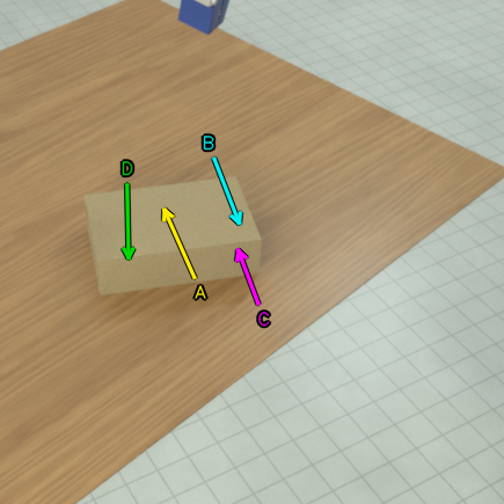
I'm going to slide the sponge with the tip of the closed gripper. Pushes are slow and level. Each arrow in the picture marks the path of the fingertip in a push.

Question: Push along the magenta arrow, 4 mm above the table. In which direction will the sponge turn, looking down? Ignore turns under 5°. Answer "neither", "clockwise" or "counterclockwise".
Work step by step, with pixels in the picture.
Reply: The push goes from (258, 303) to (238, 250).
In the picture, it goes mostly up.
The center of mass is at (170, 233). Projected to the push's height, it's at (170, 245).
The push's line passes right of the center of mass.
Pushing up, right of the center of mass, turns it counterclockwise.
Answer: counterclockwise
